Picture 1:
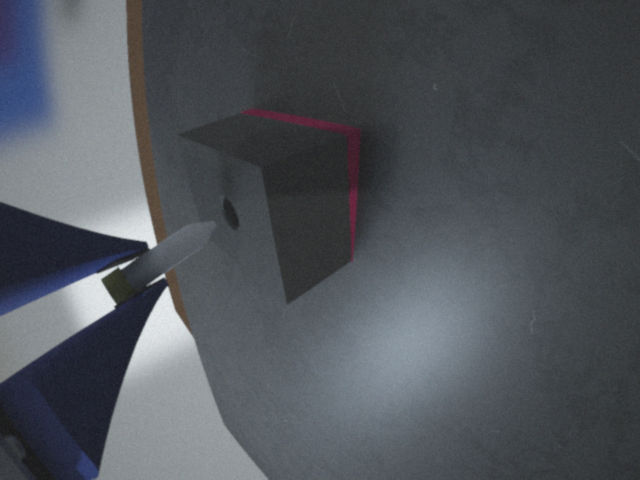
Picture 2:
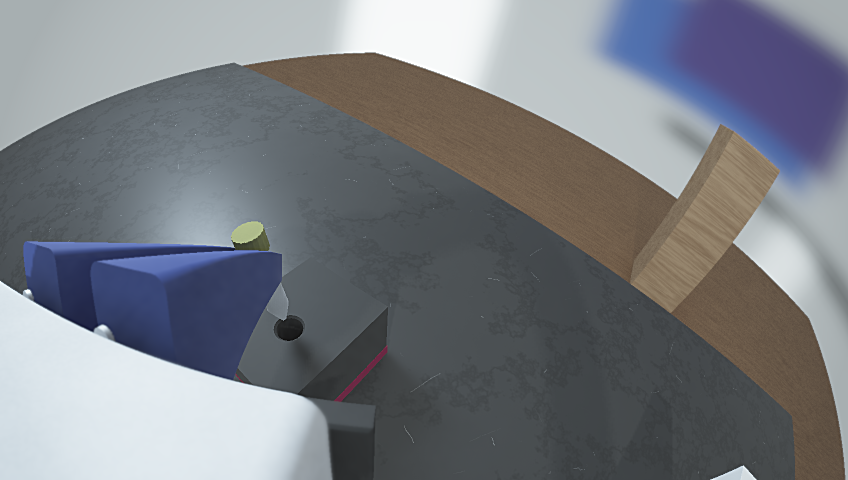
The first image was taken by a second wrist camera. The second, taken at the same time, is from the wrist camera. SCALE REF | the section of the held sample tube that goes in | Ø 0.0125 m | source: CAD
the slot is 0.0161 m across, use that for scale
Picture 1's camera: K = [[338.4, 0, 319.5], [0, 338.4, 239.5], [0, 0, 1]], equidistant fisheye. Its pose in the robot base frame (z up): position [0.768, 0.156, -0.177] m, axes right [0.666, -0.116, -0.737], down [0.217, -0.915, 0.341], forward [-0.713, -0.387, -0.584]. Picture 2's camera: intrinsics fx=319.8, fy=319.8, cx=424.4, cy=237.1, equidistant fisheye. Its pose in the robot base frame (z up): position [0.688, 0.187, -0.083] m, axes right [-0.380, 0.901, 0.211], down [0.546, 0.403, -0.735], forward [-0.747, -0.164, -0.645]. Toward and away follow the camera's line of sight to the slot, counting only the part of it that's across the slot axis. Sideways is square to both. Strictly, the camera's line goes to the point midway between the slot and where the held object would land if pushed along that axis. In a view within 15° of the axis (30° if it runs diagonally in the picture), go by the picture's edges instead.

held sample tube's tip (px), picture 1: [214, 223]
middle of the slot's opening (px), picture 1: [229, 213]
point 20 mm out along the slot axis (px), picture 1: [193, 231]
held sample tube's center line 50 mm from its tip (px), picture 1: [126, 283]
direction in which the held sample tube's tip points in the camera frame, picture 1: [0.68, -0.53, 0.51]
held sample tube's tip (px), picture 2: [283, 318]
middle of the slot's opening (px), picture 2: [289, 327]
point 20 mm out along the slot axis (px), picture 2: [282, 305]
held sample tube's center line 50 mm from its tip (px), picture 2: [253, 247]
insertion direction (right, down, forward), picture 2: [-0.11, 0.79, 0.61]
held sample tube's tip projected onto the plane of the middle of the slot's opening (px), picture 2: [287, 327]
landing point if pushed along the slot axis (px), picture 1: [230, 215]
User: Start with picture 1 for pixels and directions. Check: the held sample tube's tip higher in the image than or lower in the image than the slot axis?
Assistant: lower
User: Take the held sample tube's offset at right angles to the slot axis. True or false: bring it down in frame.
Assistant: False
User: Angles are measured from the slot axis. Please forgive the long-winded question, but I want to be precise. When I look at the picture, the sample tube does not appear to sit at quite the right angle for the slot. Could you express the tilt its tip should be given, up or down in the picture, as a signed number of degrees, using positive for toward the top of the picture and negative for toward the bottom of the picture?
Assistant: -6°
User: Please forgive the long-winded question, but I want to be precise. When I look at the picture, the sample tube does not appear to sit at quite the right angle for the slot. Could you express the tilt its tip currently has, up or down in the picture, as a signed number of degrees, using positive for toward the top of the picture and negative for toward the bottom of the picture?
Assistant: +6°
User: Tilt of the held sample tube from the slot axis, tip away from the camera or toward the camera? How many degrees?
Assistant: away, 1°
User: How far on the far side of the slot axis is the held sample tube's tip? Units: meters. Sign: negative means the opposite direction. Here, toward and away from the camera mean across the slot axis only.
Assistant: 0.000
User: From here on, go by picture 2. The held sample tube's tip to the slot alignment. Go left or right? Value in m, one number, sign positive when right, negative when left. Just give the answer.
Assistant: +0.001
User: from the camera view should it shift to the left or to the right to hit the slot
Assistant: to the right
